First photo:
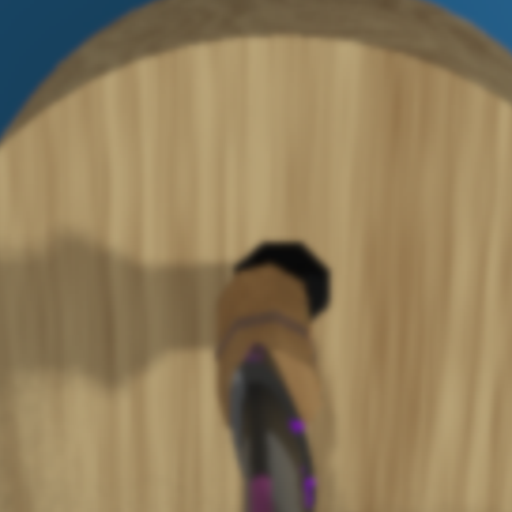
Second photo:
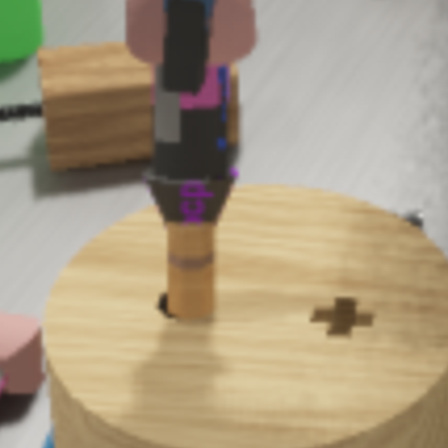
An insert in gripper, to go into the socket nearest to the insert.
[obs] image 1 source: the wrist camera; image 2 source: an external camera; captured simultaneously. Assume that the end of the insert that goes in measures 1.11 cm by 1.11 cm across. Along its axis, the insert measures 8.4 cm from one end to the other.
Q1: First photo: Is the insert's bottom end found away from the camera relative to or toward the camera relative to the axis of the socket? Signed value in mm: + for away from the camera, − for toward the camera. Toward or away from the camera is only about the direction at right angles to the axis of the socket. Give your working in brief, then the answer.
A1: The first photo: tip at (262, 306), socket at (282, 286)
The second photo: tip at (191, 306), socket at (183, 302)
Let g be the gap along the axis, d the offset away from the first photo's camera, and s the offset to the right in the first photo
s ≈ -2.1 mm
In the first photo it looks 2.8 mm out along the axis: 0.38 g + 0.92 d + 0.01 s = 2.8
In the second photo it looks -0.9 mm out along the axis: 0.78 g - 0.21 d + 0.59 s = -0.9
Solving: g = 1.1 mm, d = 2.6 mm
Answer: 2.6
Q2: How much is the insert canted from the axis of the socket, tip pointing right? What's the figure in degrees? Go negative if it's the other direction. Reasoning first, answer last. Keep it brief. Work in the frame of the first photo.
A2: Tip at (262, 306)
30 mm back along its center line: (270, 423)
If it were straight, that would be at (249, 417)
The difference has a component of 21.7 px right
At about 9.3 px/mm, that's 21.7 / 9.3 = 2.3 mm
Its back end leans asin(2.3 / 30) = 4° that way, so its tip points left
Answer: -4
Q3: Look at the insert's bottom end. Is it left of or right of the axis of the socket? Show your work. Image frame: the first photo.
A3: Tip at (262, 306), socket at (282, 286)
Gap along the axis ≈ 1.1 mm
Pushed straight in, it lands at (263, 303)
Its miss has a component of 16.8 px left
Scale that way ≈ 7.92 px/mm
Offset = 16.8 / 7.92 = 2.1 mm
Answer: Left
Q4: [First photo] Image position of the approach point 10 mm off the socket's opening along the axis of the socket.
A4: (279, 318)
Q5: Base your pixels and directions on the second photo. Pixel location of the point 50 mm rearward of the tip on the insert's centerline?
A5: (191, 120)
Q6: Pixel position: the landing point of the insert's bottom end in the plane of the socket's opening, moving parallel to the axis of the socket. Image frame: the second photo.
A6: (191, 309)
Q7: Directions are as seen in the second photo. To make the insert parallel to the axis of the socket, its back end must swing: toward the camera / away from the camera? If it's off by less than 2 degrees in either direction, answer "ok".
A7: Toward
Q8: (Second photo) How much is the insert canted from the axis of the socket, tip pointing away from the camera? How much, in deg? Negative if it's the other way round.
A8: -4
